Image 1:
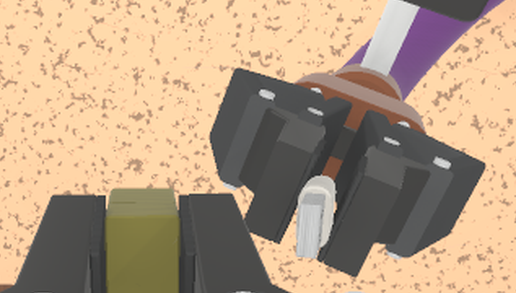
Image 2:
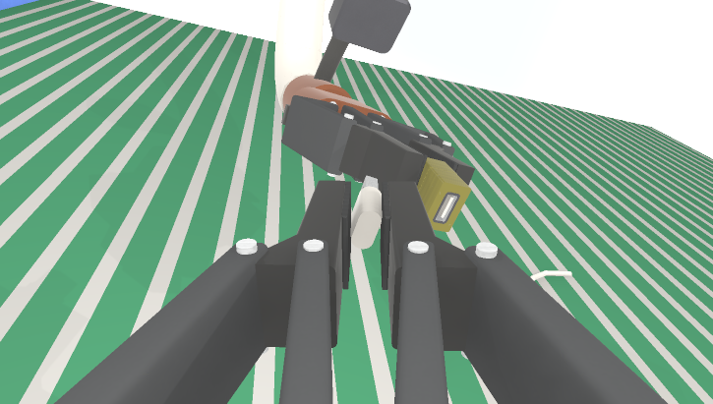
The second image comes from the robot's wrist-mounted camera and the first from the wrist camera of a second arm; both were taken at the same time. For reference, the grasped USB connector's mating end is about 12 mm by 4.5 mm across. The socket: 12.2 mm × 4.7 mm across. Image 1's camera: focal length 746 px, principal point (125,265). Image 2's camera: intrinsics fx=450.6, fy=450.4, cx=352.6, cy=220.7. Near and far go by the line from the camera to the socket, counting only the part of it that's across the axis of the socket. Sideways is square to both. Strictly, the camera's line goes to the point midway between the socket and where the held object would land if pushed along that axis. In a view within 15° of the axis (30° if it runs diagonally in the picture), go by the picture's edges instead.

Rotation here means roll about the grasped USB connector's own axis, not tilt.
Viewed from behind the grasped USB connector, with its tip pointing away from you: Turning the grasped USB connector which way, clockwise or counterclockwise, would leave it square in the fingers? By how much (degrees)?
18° counterclockwise

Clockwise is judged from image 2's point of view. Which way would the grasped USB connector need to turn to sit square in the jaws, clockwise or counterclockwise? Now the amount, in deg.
18° counterclockwise

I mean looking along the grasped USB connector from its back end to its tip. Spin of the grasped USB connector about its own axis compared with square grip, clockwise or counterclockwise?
clockwise

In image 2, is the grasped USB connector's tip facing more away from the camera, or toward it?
away
